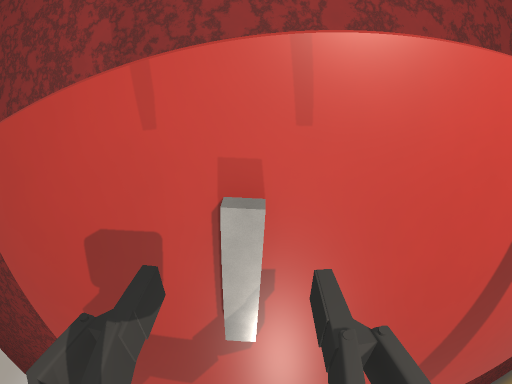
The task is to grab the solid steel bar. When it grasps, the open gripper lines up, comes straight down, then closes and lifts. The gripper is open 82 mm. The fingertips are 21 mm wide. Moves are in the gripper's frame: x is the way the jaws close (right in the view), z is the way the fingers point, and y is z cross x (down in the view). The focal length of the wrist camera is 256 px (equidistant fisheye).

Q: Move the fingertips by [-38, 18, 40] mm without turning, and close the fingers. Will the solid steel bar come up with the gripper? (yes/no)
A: no

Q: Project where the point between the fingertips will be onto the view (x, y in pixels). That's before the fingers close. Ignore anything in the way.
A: [188, 263]

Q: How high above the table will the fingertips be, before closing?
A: 11 mm

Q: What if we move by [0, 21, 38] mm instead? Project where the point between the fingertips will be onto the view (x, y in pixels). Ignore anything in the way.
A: [241, 269]

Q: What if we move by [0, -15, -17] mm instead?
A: [229, 287]

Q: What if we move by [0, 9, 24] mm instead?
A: [238, 269]

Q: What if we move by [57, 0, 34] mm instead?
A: [327, 247]
